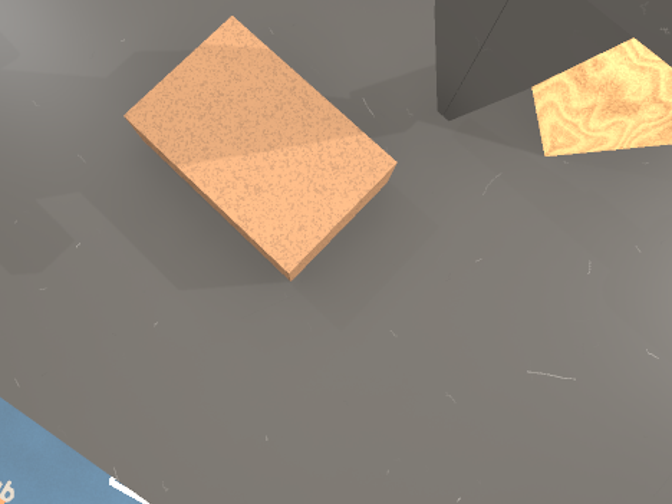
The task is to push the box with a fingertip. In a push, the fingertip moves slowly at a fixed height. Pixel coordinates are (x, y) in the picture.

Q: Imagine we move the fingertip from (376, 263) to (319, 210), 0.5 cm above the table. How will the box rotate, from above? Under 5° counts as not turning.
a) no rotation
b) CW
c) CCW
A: a
